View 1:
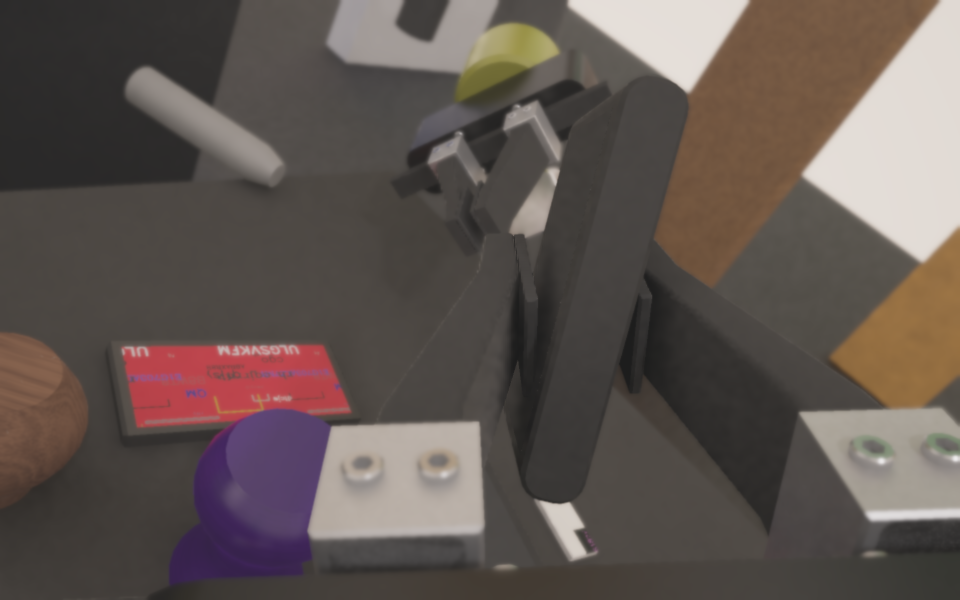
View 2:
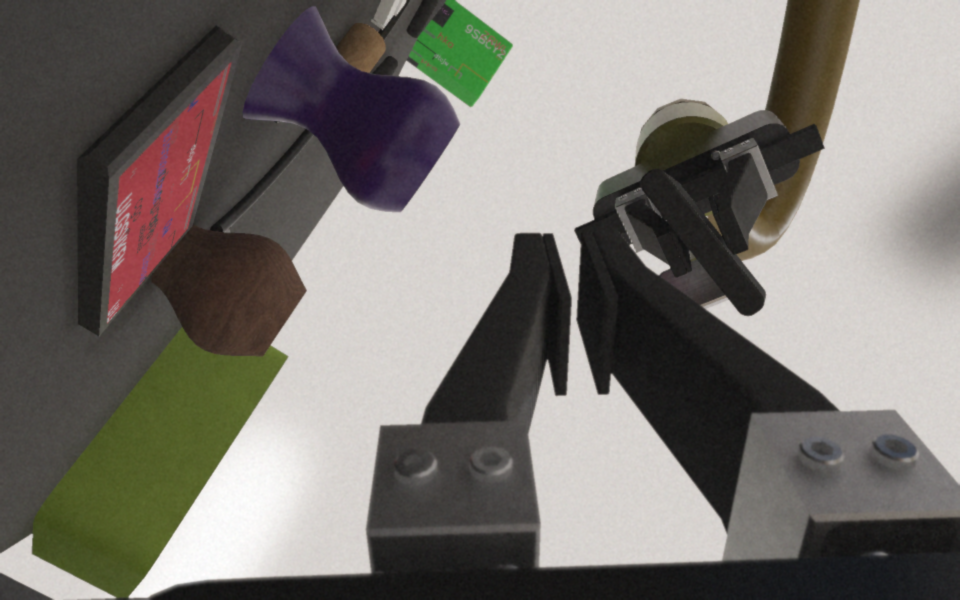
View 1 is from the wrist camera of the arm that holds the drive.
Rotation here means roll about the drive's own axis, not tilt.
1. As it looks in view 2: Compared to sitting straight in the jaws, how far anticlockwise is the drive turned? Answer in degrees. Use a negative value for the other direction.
15.5
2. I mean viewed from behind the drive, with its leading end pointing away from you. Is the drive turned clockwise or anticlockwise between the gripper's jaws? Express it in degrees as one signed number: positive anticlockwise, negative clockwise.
-15.5
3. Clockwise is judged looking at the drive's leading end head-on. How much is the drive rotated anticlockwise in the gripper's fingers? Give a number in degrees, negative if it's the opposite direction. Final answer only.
15.5
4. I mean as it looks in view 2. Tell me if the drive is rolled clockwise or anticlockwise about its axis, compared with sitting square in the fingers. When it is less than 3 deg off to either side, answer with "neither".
Anticlockwise
